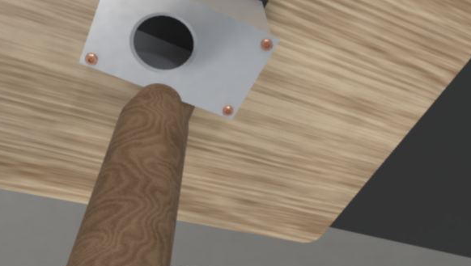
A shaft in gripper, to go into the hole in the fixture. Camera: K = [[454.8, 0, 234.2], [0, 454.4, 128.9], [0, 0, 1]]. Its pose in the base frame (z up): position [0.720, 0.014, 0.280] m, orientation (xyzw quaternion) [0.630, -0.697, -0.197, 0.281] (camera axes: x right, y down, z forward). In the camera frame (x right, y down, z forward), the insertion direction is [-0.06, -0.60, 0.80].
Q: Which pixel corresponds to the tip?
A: [159, 102]
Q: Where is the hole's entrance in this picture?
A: [163, 44]
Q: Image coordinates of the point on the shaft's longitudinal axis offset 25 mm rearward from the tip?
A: [151, 133]
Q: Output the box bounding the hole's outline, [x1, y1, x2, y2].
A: [133, 16, 193, 70]
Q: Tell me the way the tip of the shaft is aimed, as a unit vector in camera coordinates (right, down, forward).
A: [0.00, -0.60, 0.80]
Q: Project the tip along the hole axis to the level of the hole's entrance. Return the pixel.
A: [164, 64]
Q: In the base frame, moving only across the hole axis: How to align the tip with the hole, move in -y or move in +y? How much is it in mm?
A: 1 mm -y
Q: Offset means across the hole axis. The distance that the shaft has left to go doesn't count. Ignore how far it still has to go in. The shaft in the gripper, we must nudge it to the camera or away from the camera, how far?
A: To the camera, 12 mm.
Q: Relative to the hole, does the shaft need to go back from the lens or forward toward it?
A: Forward toward the lens, 12 mm.
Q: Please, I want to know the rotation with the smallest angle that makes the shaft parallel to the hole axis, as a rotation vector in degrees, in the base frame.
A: [3, 0, 0]
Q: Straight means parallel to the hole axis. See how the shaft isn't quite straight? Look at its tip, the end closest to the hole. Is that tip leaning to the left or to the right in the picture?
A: Right
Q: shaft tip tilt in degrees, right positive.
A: 3
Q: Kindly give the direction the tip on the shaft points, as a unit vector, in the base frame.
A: [-0.05, -0.14, -0.99]
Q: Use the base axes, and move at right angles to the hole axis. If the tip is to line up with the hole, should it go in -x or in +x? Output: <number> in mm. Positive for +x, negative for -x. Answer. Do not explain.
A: 12
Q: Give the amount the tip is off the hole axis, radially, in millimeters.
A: 12
